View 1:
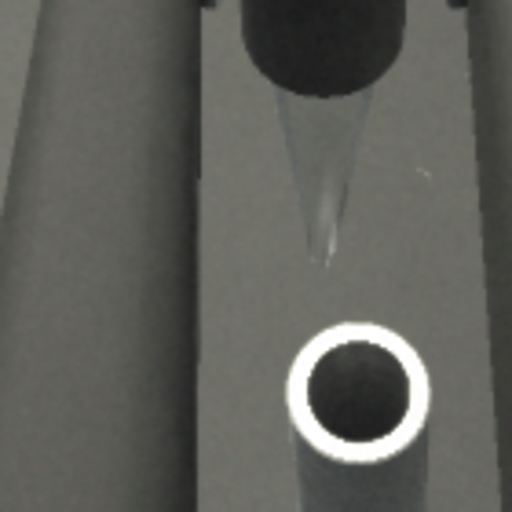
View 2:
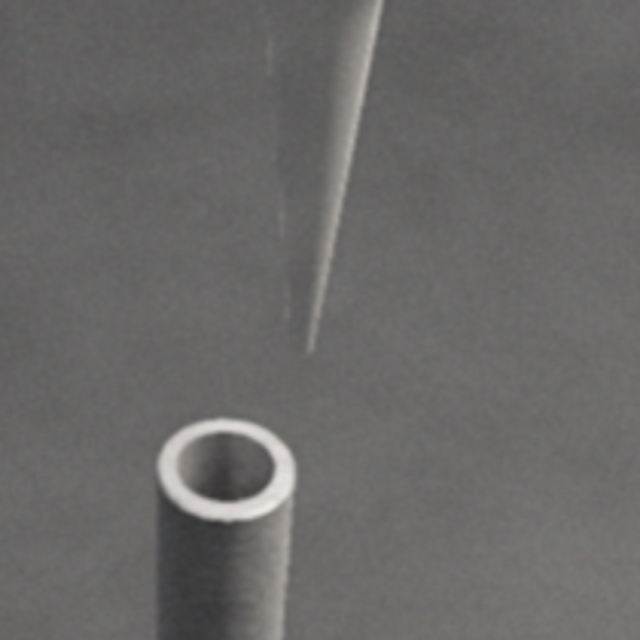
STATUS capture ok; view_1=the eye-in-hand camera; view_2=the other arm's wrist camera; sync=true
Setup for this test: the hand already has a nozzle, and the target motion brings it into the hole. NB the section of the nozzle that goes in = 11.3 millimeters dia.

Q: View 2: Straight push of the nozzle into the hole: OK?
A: Not yet. Move the nozzle 7.6 mm to the left and 1.1 mm away from the viewer. Then push it straight in.
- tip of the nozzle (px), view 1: (321, 256)
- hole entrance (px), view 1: (358, 391)
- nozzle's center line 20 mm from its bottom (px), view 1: (322, 170)
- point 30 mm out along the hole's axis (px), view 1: (356, 279)
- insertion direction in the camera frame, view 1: [0.06, 0.63, 0.77]
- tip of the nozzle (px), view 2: (301, 347)
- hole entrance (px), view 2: (225, 466)
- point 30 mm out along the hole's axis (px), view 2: (234, 264)
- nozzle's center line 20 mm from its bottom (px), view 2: (310, 199)
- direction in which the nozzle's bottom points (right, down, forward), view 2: [-0.07, 0.61, 0.79]
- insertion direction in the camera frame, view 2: [-0.08, 0.63, 0.78]
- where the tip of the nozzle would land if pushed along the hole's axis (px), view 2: (290, 477)
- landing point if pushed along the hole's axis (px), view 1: (325, 332)
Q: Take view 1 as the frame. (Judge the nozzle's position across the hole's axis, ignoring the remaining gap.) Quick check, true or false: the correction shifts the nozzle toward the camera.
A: True
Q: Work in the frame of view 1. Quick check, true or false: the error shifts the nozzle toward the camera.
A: False
